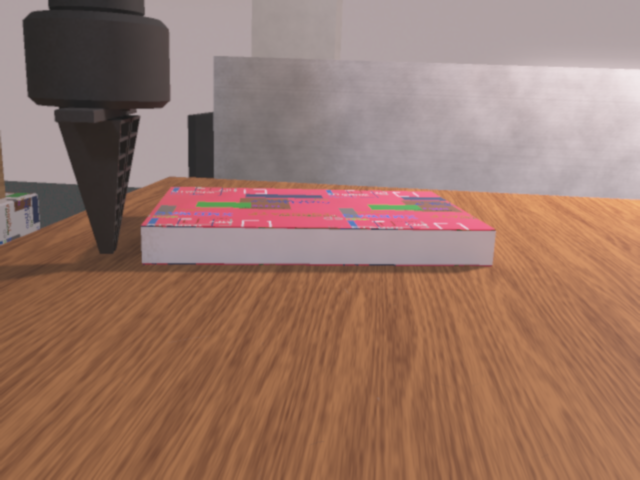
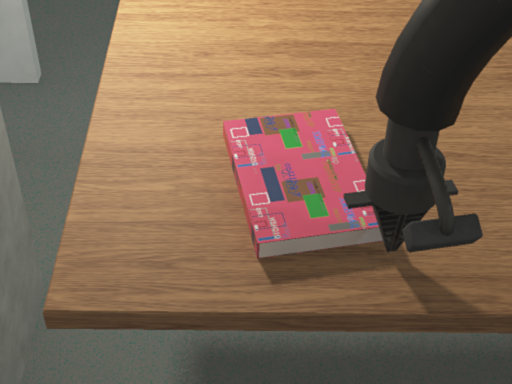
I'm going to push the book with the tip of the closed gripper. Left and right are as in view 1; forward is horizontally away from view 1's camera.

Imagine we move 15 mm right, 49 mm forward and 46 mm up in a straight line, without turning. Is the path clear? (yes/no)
yes
